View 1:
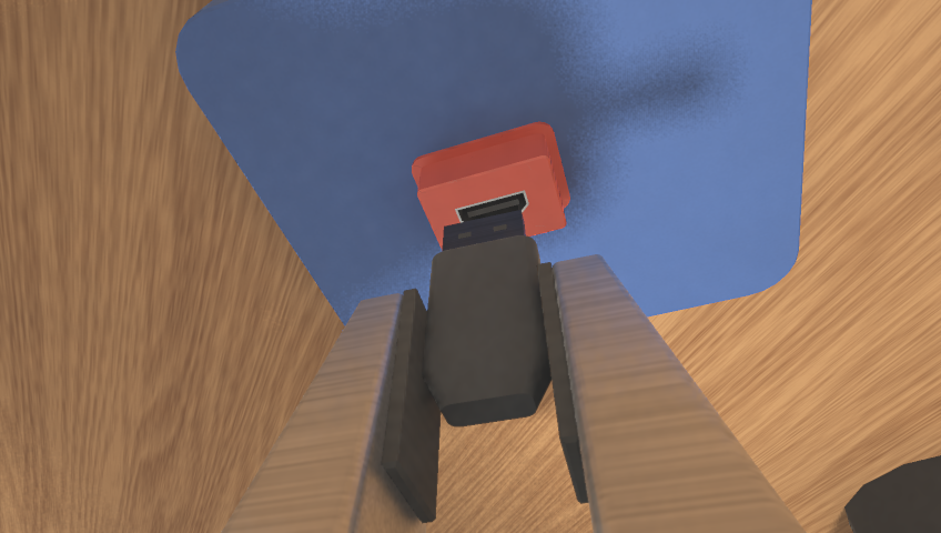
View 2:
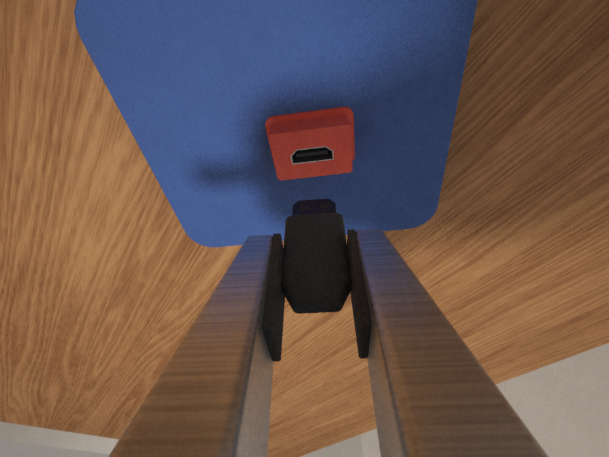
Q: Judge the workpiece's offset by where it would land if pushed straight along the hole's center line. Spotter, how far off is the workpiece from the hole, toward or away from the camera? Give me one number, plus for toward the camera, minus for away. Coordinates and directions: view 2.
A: -9 mm
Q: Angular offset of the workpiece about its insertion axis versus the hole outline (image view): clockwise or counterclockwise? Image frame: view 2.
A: clockwise
